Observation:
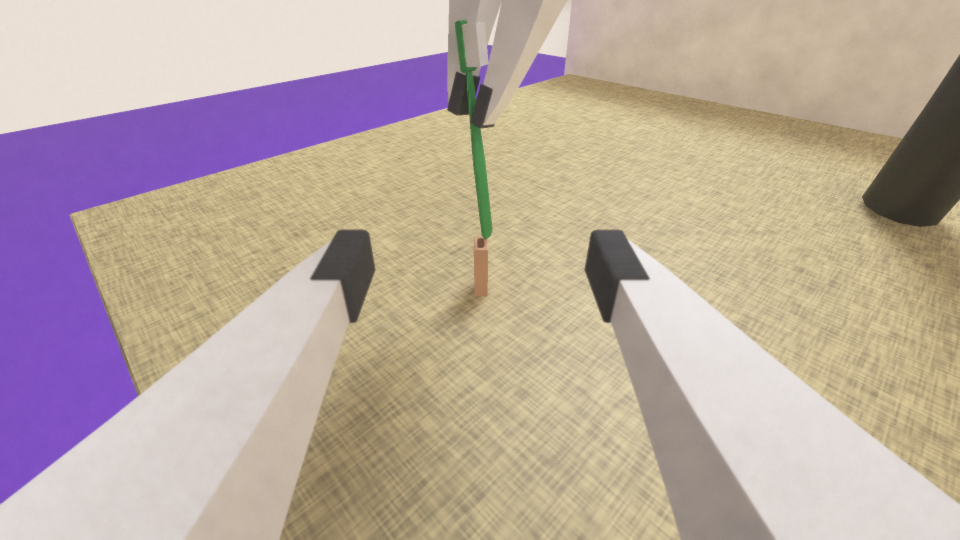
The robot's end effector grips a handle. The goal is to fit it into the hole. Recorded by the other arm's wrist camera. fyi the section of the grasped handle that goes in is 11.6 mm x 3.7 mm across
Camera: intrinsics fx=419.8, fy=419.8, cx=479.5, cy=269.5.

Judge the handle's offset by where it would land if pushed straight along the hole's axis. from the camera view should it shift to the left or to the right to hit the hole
to the left
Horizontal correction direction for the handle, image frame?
left
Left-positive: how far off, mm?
-5.0 mm
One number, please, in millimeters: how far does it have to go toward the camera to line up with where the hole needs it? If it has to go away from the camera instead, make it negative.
+4.2 mm
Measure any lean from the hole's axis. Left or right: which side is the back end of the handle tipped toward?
Left
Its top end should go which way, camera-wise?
Toward the camera.
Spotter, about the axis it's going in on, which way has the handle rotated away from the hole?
Clockwise
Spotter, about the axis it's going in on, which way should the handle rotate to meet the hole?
Counterclockwise
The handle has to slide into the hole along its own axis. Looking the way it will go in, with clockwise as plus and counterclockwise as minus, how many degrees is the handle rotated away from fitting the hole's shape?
+32°
